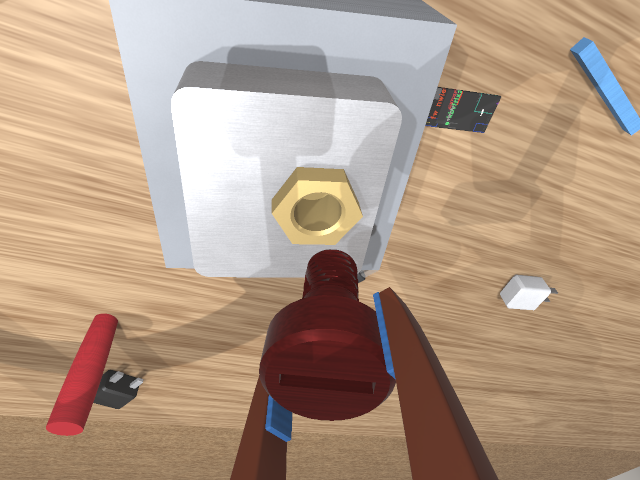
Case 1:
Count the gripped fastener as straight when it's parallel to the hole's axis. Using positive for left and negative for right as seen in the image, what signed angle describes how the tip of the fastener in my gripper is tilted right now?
-7°
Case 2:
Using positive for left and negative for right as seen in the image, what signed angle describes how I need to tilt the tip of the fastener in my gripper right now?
7°
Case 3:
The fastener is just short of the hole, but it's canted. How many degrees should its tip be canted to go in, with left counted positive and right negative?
+7°
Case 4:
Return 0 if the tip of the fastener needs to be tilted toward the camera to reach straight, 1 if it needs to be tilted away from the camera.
0
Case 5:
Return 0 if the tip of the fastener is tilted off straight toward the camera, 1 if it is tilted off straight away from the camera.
1
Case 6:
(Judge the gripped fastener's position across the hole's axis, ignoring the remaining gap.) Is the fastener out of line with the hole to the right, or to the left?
right
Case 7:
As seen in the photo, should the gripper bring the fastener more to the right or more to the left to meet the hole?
It should bring it more to the left.
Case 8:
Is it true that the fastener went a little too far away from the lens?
Yes
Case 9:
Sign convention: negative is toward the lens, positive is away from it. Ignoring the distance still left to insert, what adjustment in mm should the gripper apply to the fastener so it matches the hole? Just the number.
-2.3
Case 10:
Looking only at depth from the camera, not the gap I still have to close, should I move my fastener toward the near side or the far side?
Toward the near side.
